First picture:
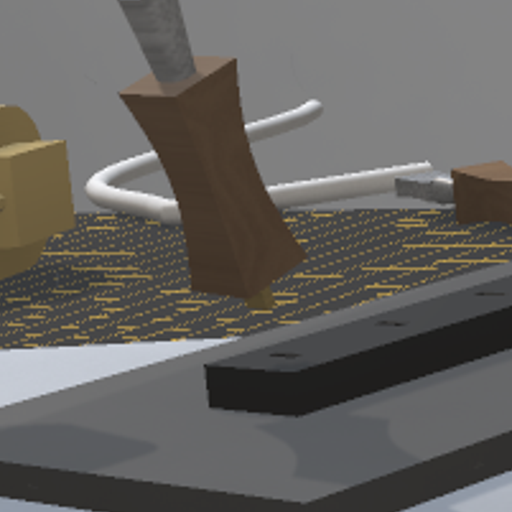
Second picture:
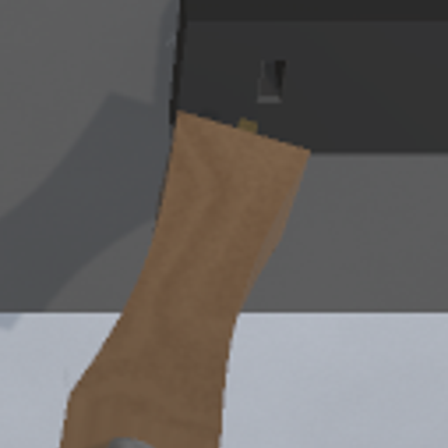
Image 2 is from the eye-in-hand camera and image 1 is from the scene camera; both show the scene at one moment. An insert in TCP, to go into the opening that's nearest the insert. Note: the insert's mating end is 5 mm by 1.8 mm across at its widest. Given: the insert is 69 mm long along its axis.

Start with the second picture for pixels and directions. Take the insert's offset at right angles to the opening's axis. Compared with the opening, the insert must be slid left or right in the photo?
Right
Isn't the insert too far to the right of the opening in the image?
No
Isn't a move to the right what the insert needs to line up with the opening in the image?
Yes
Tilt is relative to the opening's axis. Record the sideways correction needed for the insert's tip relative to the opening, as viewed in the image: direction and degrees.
Left, 18.6°
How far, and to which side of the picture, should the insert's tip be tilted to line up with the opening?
18.6° to the left
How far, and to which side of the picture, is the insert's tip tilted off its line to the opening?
18.6° to the right
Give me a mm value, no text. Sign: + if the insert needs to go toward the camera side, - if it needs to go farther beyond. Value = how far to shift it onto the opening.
-1.0
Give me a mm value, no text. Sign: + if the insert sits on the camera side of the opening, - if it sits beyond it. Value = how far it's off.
1.0
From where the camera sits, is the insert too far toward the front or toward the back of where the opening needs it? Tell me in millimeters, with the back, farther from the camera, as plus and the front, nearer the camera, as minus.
-1.0 mm
